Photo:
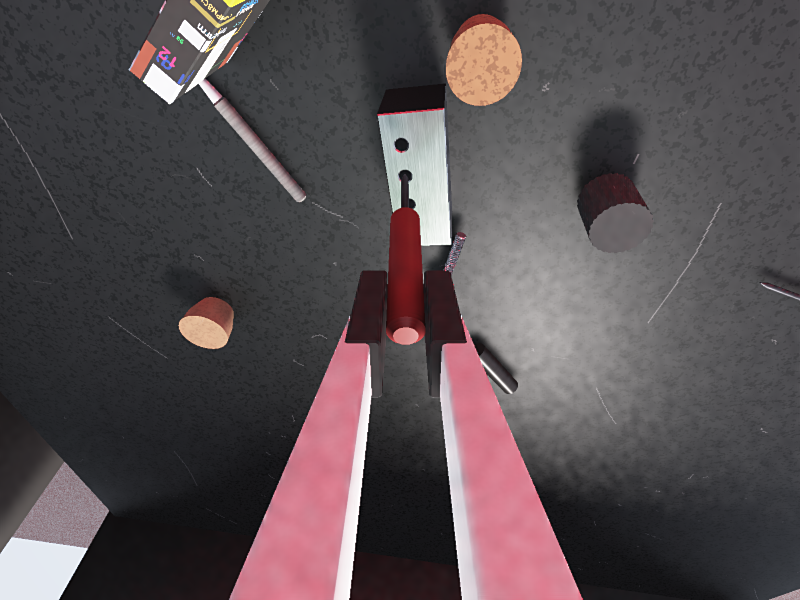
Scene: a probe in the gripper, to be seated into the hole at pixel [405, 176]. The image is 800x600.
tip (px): (404, 174)
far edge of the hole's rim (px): (404, 182)
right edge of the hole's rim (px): (411, 177)
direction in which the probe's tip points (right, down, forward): [0.01, -0.68, 0.74]
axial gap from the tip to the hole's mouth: 10 mm
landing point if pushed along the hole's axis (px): (406, 163)

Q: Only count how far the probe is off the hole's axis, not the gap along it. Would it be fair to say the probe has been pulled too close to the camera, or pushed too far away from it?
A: pulled

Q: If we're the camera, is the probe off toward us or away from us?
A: toward us

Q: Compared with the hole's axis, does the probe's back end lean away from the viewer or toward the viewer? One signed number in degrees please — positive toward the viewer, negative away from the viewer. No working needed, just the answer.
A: 1.5

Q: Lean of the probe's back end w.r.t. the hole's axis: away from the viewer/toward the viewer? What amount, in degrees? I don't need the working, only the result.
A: 1.5° toward
